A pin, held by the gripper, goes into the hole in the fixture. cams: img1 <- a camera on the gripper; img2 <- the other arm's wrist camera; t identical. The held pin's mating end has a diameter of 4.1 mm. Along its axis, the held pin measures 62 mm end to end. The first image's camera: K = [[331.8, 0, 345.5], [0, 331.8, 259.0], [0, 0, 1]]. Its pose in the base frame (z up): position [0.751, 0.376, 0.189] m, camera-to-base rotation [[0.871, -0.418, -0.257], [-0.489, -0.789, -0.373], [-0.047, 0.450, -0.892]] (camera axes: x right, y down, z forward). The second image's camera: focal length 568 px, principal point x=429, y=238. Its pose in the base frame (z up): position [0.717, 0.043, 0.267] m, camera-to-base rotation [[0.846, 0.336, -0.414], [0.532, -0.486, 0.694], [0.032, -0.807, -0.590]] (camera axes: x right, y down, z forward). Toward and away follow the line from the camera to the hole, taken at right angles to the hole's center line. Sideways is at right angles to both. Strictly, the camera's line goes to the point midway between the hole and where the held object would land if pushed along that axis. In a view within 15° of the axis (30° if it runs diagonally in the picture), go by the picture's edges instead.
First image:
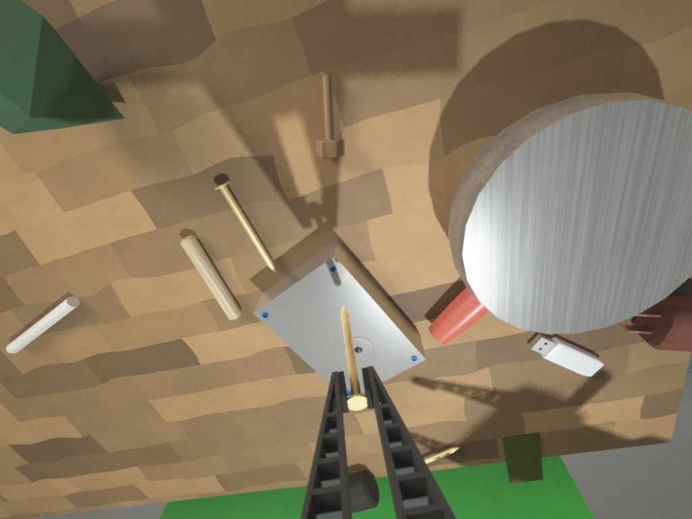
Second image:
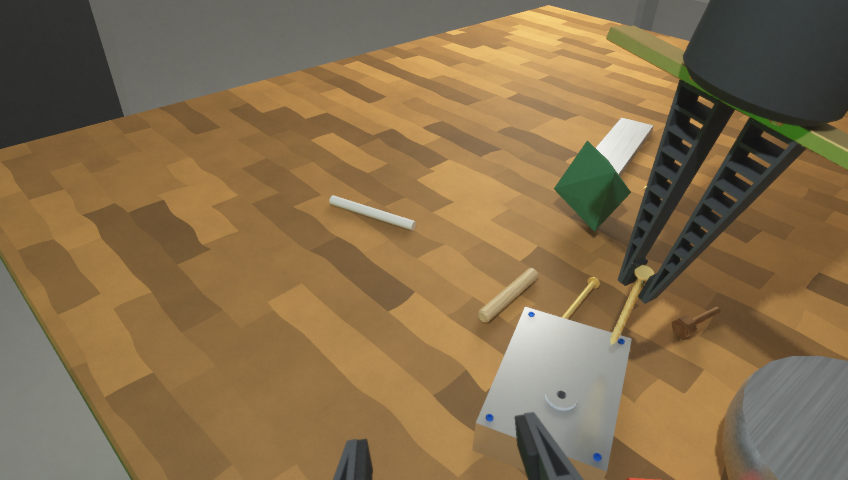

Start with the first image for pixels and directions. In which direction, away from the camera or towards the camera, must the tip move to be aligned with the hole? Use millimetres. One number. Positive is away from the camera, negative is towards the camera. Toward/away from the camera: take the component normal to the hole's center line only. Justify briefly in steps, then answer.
The first image: tip at x=343, y=305, hole at x=358, y=349
The second image: tip at x=611, y=344, hole at x=561, y=394
Let g be the gap along the axis, d the offset away from the first image's camera, and s the offset to the right in the first image
s ≈ -10.3 mm
In the first image it looks -23.6 mm out along the axis: 0.67 g + 0.74 d + 0.03 s = -23.6
In the second image it looks 34.4 mm out along the axis: 0.65 g - 0.57 d - 0.5 s = 34.4
Solving: g = 9.7 mm, d = -40.3 mm
Answer: 40.3
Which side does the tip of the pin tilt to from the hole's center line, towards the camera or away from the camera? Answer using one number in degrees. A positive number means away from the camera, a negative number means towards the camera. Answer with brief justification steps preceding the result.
Tip at x=343, y=305
50 mm back along its center line: x=354, y=379
If it were straight, that would be at x=337, y=373
The difference has a component of 6.4 px away from the camera
At about 1.72 px/mm, that's 6.4 / 1.72 = 3.7 mm
Its back end leans asin(3.7 / 50) = 4° that way, so its tip points towards the camera
Answer: -4
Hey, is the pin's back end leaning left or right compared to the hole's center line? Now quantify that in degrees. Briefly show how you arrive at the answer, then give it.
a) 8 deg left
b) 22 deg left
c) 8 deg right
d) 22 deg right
Tip at x=343, y=305
50 mm back along its center line: x=354, y=379
If it were straight, that would be at x=337, y=373
The difference has a component of 17.2 px right
At about 2.35 px/mm, that's 17.2 / 2.35 = 7.3 mm
Its back end leans asin(7.3 / 50) = 8° that way, so its tip points left
Answer: c
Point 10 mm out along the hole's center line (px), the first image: x=358, y=361
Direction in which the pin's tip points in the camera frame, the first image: [-0.10, -0.52, 0.85]
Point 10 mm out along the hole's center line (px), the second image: x=564, y=382
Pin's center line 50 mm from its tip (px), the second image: x=637, y=287
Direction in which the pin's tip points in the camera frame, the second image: [-0.03, 0.70, 0.71]
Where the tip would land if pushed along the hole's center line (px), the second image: x=607, y=356
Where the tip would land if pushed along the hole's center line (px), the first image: x=344, y=295
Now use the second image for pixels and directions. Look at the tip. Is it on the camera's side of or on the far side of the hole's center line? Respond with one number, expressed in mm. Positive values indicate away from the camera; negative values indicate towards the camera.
37.8
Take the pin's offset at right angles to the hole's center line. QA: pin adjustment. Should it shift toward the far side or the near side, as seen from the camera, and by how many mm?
Near side, 37.8 mm
